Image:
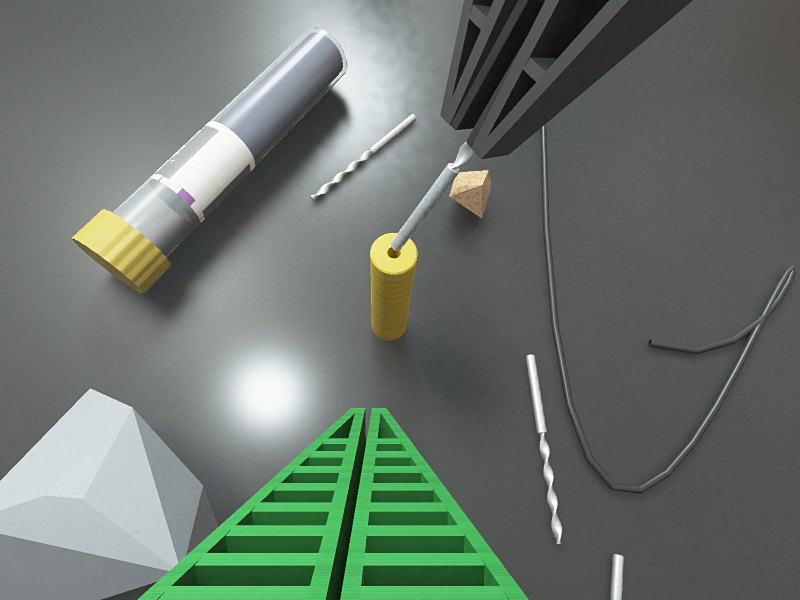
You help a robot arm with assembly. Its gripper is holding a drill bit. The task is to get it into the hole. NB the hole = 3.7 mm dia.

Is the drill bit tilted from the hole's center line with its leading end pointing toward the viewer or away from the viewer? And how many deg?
Toward, 19°
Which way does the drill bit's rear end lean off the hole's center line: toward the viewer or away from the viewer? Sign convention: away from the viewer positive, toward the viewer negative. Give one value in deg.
19
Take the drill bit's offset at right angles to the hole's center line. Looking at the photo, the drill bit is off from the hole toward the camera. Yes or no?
Yes
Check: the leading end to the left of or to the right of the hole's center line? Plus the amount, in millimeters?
0 mm
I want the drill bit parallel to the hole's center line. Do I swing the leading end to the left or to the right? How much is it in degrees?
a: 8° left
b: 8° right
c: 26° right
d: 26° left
c
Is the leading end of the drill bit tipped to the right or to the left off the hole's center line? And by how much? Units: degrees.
Left, 26°
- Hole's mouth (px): (394, 252)
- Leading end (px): (395, 247)
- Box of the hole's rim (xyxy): [387, 246, 400, 258]
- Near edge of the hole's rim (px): (393, 258)
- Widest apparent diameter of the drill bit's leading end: 12 px
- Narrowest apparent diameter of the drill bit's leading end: 7 px
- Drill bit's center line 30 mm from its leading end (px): (463, 155)
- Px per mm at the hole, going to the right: 3.8
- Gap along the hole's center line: 7 mm
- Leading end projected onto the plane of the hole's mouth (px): (394, 259)
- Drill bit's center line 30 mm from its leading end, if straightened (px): (400, 171)
